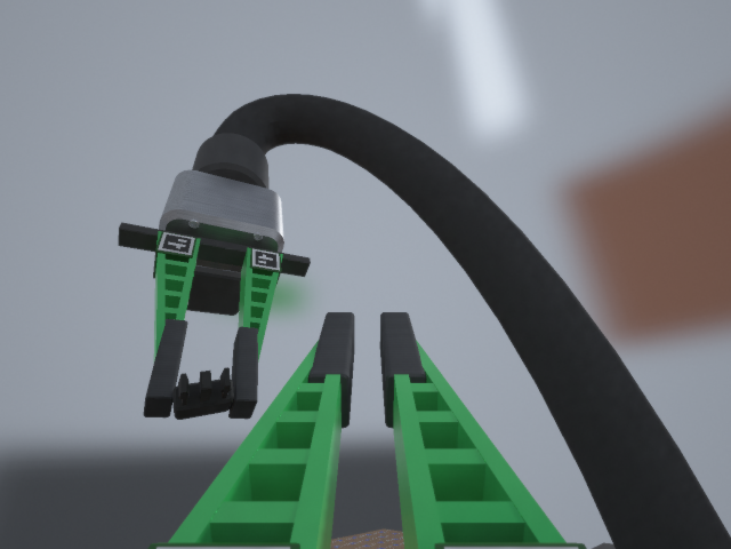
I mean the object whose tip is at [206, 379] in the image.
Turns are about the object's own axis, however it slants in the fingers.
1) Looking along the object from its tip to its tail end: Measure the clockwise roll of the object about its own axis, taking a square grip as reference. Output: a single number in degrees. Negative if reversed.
-10.9
